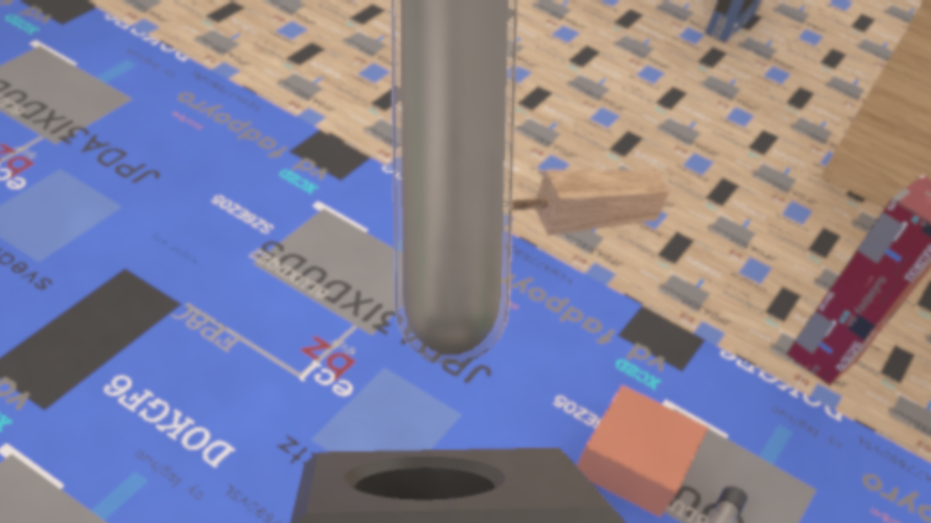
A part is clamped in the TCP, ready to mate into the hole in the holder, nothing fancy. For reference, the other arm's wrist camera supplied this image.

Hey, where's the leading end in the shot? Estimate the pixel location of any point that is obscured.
[451, 363]

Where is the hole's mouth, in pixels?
[424, 476]

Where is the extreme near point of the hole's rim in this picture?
[423, 496]

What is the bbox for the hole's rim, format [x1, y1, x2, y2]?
[354, 458, 495, 496]

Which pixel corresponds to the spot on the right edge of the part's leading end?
[462, 363]

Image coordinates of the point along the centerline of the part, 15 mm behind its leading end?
[452, 174]

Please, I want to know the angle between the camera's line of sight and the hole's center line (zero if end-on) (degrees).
74

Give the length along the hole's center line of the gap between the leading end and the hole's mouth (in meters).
0.0100

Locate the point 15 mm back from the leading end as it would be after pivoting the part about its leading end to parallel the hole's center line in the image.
[452, 174]

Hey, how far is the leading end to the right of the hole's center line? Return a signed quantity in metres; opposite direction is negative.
0.0023

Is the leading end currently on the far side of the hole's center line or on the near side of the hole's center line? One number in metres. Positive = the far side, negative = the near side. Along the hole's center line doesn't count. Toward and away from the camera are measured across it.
0.0000

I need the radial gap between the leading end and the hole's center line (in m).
0.0023
